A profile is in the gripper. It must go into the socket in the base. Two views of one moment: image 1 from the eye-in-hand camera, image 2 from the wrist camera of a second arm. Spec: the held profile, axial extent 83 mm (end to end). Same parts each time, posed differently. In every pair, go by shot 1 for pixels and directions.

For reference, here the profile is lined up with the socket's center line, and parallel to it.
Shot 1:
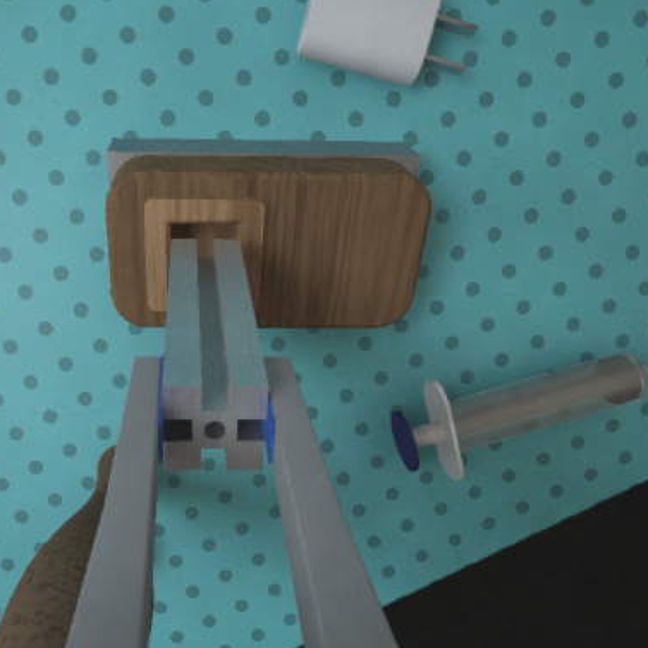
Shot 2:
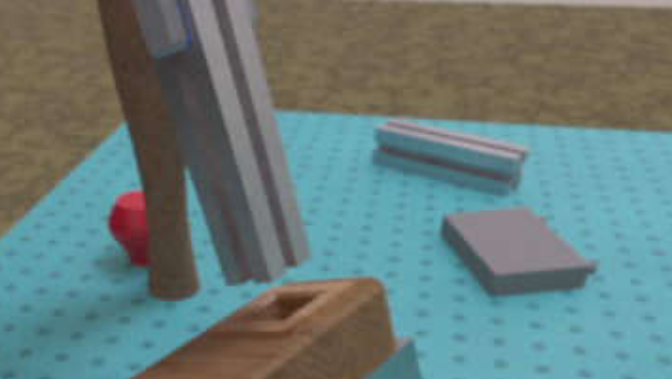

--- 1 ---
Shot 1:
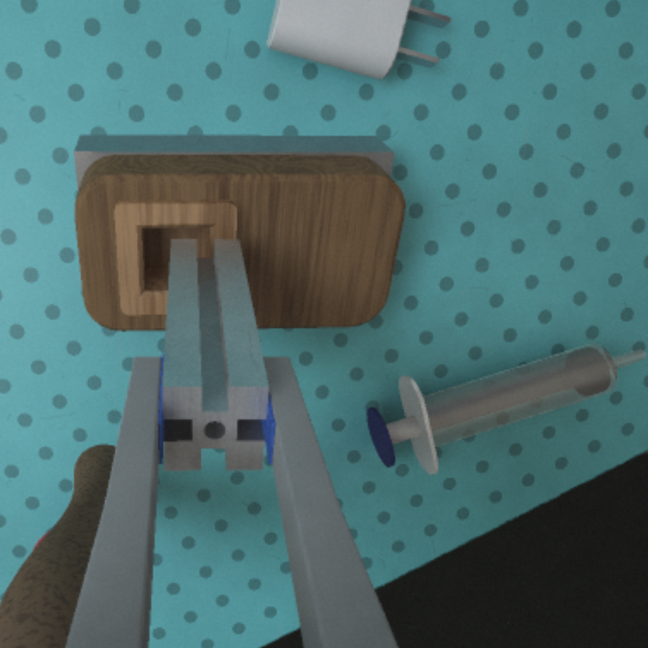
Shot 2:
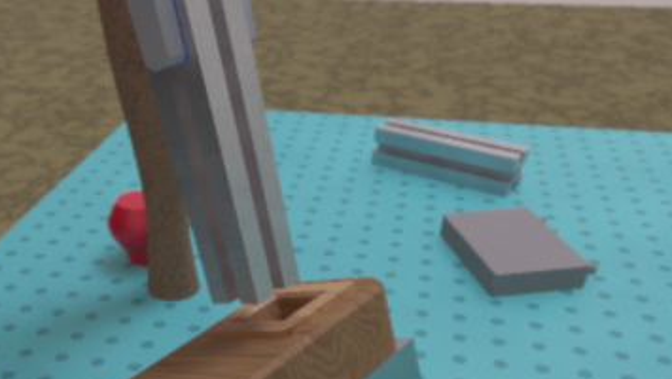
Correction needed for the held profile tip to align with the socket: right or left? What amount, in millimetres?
left, 8.2 mm

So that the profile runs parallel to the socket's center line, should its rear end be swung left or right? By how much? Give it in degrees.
right, 2°

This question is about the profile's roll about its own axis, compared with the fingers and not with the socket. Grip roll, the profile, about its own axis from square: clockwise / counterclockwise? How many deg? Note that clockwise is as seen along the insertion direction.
0°

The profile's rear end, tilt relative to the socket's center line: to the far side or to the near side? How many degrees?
near side, 3°

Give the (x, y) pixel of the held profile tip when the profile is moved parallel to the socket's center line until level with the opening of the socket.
[203, 260]

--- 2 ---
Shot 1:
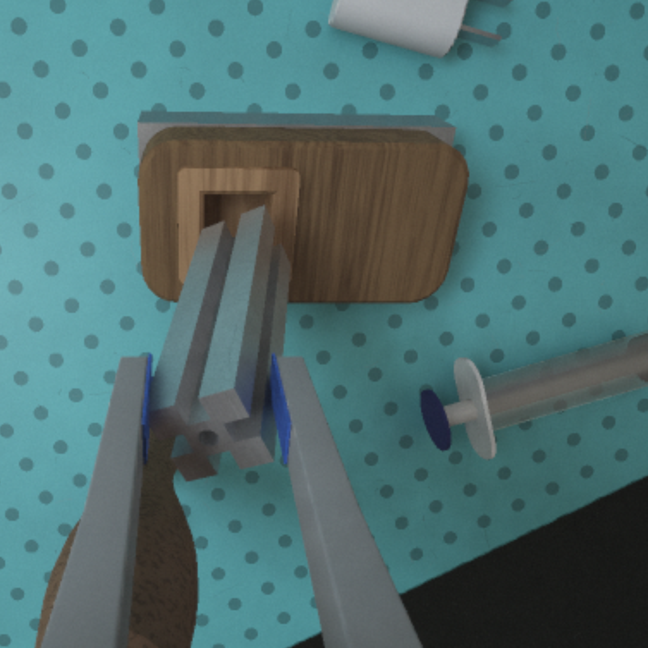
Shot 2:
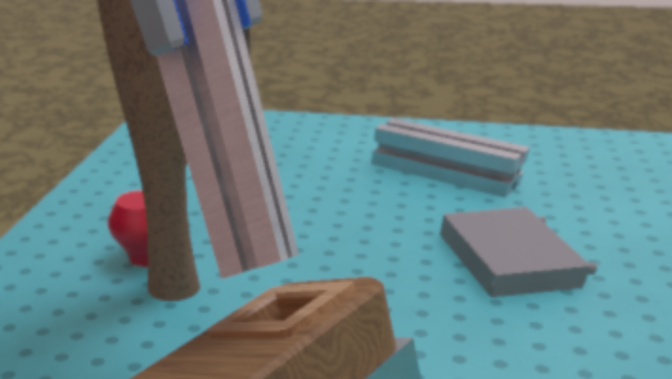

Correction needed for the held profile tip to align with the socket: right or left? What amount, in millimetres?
left, 1.6 mm

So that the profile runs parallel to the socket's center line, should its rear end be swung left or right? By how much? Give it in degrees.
right, 11°

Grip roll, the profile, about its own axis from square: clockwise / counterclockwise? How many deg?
counterclockwise, 27°

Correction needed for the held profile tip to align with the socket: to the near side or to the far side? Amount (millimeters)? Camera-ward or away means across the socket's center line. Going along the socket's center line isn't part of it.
near side, 1.2 mm

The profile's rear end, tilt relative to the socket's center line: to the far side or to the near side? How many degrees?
far side, 5°

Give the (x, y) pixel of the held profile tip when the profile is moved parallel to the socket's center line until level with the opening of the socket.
[243, 232]

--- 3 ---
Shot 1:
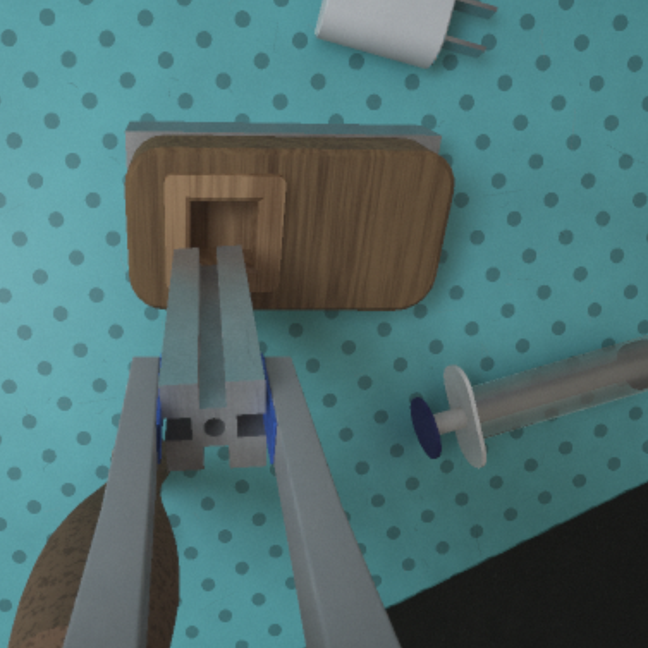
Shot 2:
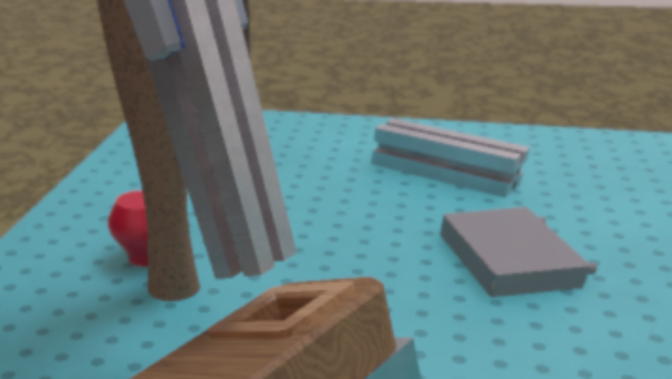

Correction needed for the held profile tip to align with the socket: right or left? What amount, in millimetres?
right, 6.0 mm

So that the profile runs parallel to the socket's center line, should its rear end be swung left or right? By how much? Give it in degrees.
right, 1°

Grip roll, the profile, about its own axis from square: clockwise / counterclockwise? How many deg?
counterclockwise, 4°

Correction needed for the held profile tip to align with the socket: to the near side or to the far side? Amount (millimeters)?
near side, 8.8 mm

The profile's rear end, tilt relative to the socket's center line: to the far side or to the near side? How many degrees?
near side, 1°

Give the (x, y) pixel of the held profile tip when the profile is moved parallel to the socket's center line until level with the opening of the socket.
[208, 265]
